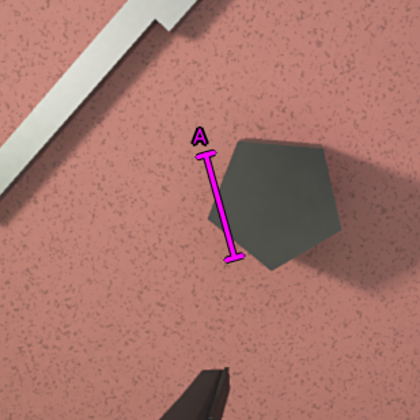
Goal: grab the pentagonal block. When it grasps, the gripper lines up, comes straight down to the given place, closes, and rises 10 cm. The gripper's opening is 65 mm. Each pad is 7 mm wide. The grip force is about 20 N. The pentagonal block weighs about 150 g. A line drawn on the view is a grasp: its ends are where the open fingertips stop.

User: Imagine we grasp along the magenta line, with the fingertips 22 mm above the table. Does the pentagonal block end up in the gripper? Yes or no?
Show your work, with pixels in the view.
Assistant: Open fingertips: (205, 154) and (234, 257)
Way in: clear.
The fingers overlap it by 21 mm from their tips.
They only catch its edge, so the first finger pushes it aside.
Answer: No
